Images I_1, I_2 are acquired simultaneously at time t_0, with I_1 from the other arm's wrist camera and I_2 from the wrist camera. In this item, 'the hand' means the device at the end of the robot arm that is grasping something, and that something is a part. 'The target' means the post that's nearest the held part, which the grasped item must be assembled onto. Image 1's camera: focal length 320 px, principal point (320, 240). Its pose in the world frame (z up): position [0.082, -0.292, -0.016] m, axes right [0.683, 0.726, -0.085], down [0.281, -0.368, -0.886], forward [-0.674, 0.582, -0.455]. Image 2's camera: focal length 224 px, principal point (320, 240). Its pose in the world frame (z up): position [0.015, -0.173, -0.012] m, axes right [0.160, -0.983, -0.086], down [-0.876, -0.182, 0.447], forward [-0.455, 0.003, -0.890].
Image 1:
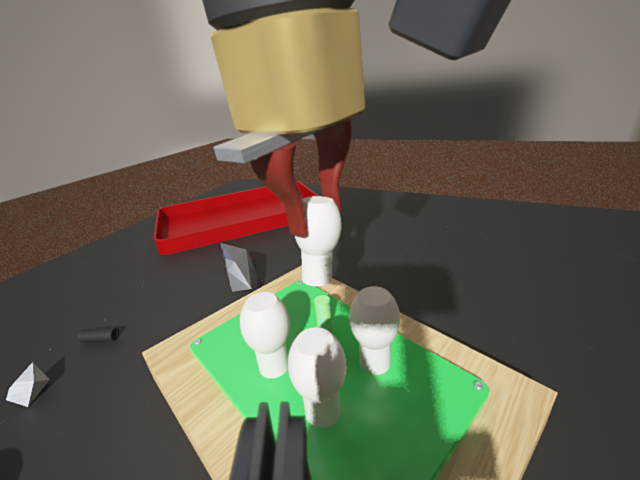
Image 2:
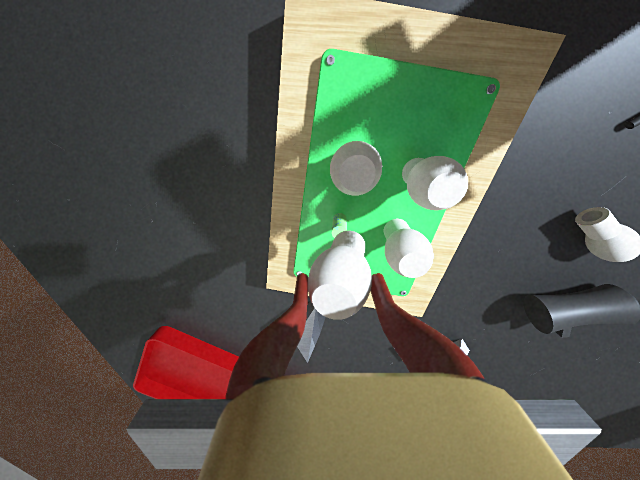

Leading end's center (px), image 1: (316, 279)
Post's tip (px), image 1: (322, 300)
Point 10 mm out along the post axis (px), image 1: (320, 287)
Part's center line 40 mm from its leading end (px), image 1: (317, 215)
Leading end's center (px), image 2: (348, 244)
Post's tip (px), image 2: (339, 233)
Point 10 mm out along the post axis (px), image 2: (339, 239)
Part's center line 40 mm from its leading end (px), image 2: (337, 288)
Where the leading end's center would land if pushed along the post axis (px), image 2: (348, 230)
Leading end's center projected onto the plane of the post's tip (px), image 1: (319, 305)
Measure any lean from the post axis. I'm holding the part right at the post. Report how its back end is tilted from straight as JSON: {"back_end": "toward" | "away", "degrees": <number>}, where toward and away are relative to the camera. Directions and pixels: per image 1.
{"back_end": "away", "degrees": 6}
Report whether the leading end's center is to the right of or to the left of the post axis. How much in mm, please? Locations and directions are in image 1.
Left, 1.9 mm
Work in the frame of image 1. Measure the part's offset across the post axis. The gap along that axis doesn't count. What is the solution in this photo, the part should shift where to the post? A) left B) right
B
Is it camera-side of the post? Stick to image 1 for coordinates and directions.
Yes.
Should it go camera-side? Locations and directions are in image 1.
No.
